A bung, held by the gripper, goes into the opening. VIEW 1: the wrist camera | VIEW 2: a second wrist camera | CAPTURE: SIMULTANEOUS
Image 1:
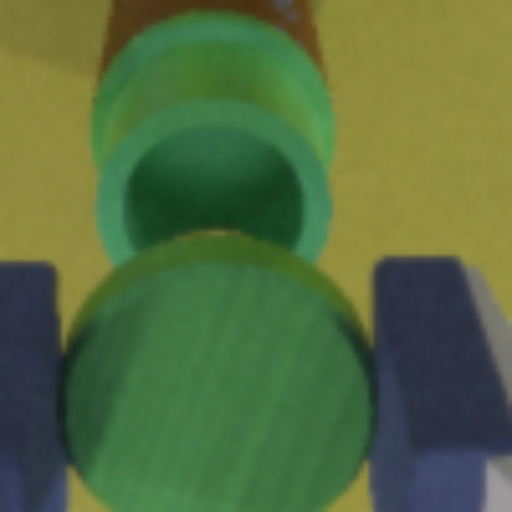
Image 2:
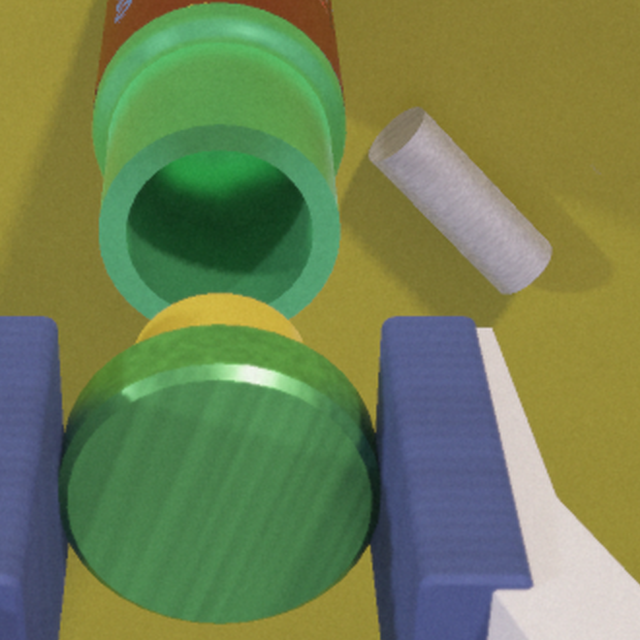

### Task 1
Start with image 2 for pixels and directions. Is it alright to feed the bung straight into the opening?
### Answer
Yes. It's lined up and straight, so guide it straight in.
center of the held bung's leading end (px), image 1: (215, 313)
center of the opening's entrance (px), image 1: (213, 211)
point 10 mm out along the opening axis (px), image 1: (214, 242)
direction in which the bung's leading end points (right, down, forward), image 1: [-0.05, -0.21, 0.98]
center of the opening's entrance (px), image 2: (219, 235)
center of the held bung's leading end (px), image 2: (219, 371)
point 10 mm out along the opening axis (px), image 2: (219, 278)
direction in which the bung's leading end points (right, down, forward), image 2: [0.00, -0.58, 0.81]
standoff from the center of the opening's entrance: 29 mm
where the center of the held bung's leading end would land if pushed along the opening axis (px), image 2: (219, 235)
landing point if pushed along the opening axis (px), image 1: (214, 211)
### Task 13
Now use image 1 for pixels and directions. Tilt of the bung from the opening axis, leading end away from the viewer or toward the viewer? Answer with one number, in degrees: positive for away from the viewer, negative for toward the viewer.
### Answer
0.1
